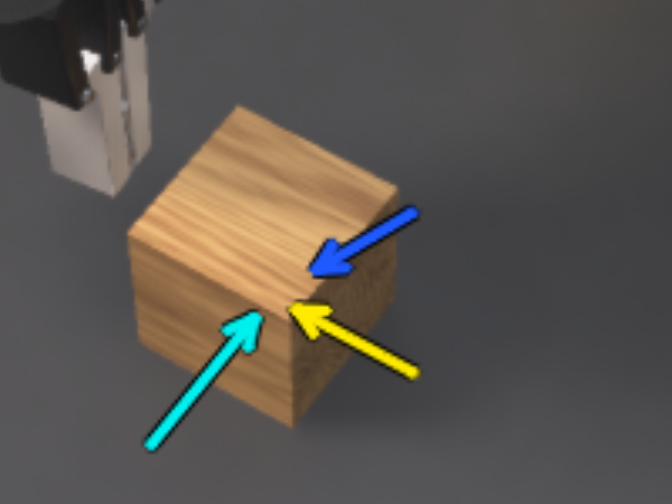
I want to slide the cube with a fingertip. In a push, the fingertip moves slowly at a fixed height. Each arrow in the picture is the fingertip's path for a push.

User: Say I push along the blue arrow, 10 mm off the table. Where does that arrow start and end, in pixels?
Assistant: From [412, 212] to [316, 269]

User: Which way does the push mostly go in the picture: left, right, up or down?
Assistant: left

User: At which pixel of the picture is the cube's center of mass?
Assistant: [265, 267]

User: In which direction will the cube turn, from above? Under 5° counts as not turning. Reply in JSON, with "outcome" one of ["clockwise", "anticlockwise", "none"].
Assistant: {"outcome": "none"}
